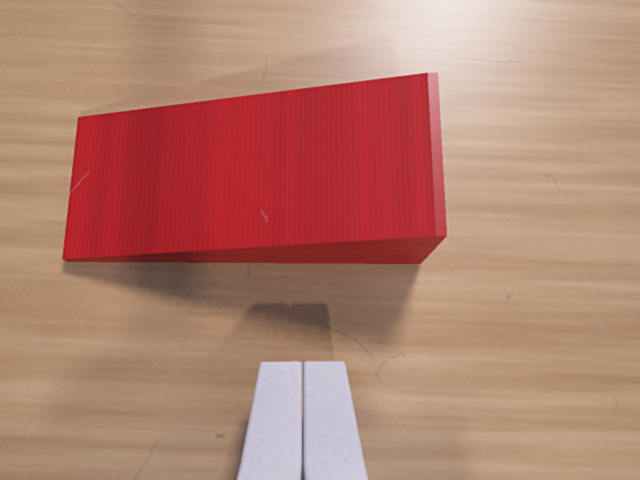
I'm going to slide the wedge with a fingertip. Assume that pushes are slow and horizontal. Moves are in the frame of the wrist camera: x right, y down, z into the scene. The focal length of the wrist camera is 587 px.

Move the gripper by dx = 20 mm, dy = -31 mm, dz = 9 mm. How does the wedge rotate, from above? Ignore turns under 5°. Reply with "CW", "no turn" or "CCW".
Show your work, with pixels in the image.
The push goes from (302, 377) to (401, 214).
In the image, it goes mostly up.
The center of mass is at (291, 179).
The push's line passes right of the center of mass.
Pushing up, right of the center of mass, turns it counterclockwise.
Answer: CCW
